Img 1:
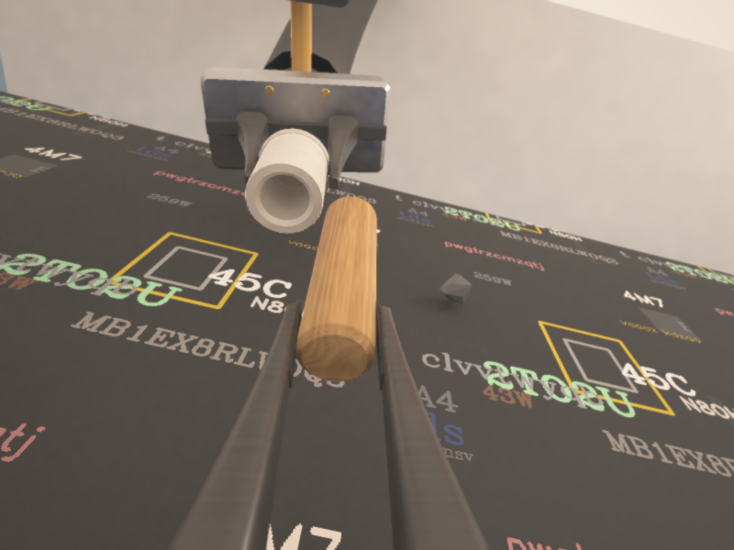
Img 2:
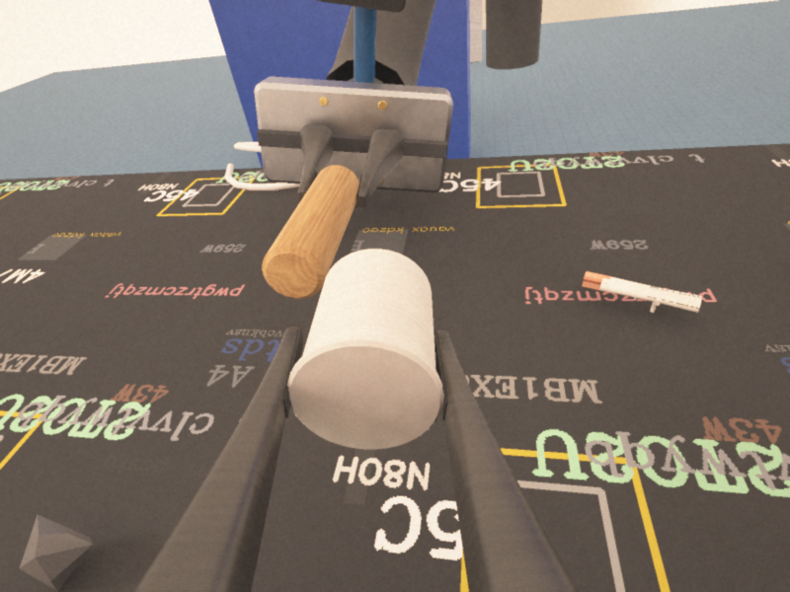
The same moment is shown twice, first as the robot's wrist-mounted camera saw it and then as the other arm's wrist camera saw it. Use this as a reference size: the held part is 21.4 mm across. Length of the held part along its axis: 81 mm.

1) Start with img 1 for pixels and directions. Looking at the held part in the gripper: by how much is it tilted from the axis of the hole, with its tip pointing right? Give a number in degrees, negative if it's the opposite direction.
+3

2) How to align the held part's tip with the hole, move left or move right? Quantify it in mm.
Left, 29 mm

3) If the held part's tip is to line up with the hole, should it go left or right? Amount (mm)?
Left, 29 mm
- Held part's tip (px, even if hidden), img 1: (351, 217)
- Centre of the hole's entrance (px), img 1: (284, 200)
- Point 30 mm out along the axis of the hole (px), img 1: (274, 234)
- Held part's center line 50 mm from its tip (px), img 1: (343, 288)
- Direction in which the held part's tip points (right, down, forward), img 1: [0.02, -0.57, 0.82]
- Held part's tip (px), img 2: (291, 276)
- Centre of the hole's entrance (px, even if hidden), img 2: (377, 295)
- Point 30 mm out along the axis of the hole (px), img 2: (382, 249)
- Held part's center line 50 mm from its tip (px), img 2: (324, 213)
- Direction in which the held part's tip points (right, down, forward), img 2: [-0.09, 0.57, -0.82]
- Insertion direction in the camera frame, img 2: [-0.03, 0.57, -0.82]
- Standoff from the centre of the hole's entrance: 11 mm
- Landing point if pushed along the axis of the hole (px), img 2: (284, 294)
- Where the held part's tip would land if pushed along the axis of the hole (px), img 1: (351, 206)

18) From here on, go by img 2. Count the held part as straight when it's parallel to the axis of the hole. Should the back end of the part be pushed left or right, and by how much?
Left, 3°

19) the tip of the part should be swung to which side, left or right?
right

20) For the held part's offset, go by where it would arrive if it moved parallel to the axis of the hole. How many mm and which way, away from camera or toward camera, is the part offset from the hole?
9 mm away from the camera.

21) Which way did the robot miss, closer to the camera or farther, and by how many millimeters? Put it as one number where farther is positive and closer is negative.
+9 mm
